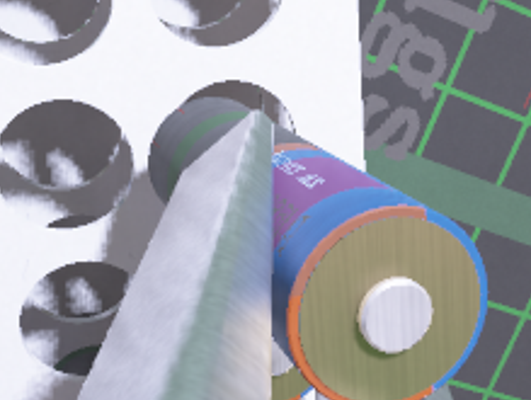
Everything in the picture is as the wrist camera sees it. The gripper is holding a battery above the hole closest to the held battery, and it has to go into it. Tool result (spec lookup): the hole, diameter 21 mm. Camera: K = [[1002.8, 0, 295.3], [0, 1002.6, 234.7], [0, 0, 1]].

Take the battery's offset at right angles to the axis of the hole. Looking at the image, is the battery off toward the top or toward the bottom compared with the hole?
It's off toward the top of the image.

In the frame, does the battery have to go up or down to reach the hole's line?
It has to go down in the frame.

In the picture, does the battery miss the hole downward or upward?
It misses upward in the picture.

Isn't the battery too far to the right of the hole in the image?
No

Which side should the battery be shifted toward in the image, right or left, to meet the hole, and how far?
Right, 5.4 mm

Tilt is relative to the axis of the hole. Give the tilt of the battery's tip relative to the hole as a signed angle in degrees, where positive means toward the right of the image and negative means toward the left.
-4°

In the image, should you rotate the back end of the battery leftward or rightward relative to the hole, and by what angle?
Leftward, 4°

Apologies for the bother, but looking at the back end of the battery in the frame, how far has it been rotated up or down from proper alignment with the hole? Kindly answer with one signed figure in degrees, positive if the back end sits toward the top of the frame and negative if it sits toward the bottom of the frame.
+3°

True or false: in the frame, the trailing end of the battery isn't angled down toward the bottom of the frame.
True
